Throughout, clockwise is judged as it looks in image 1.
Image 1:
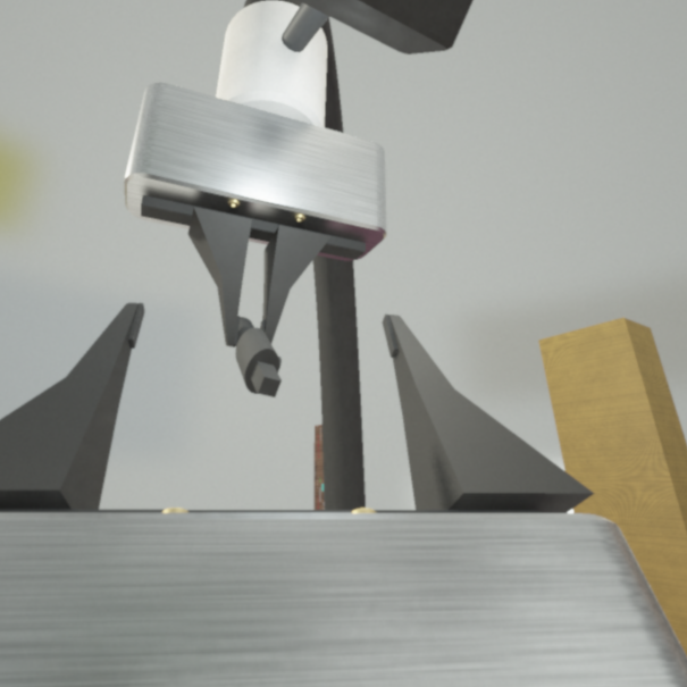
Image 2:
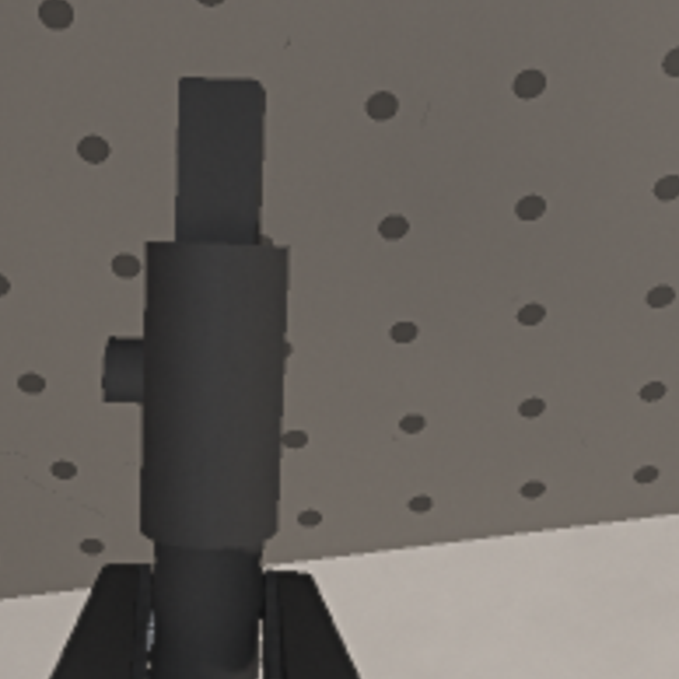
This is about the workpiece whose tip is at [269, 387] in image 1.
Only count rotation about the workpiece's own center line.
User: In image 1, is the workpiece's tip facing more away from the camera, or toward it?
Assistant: toward

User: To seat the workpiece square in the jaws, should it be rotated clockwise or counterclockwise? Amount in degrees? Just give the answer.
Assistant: counterclockwise, 8°
